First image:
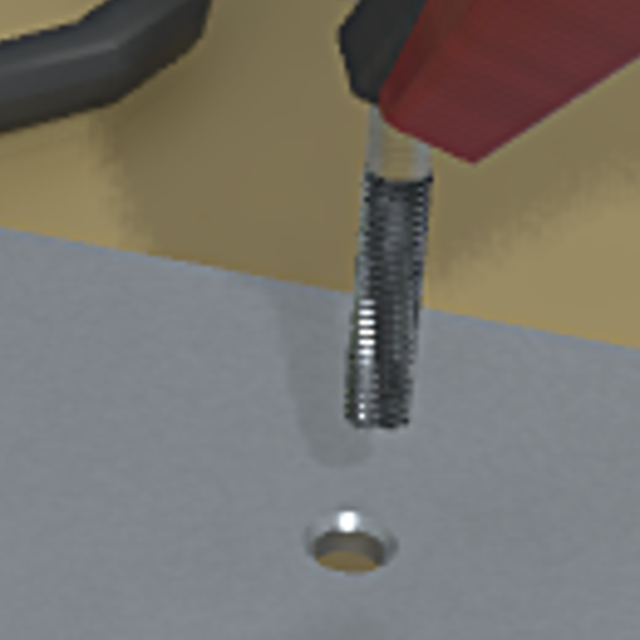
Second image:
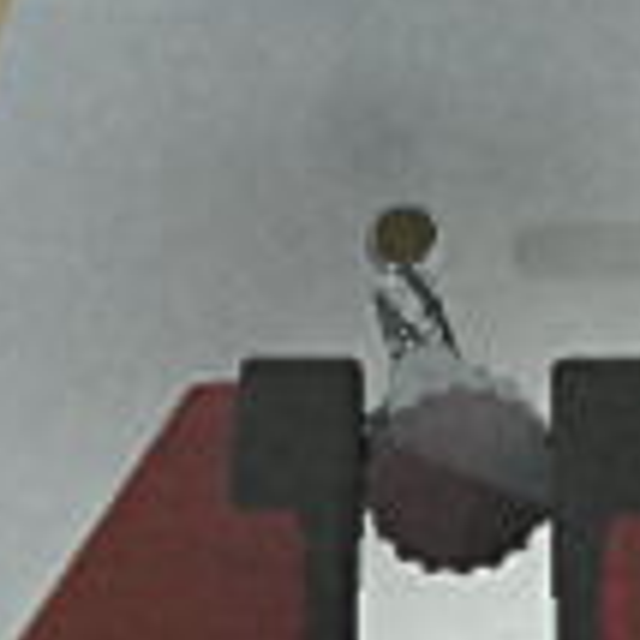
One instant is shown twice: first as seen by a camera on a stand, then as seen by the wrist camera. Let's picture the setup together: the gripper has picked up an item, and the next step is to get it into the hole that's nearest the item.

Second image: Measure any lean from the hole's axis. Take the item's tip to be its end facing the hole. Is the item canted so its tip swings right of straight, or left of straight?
Left
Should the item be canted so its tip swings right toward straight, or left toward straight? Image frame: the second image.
Right
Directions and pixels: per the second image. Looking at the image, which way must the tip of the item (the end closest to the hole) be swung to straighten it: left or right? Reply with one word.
right
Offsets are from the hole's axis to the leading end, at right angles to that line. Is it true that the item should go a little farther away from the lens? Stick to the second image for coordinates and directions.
No
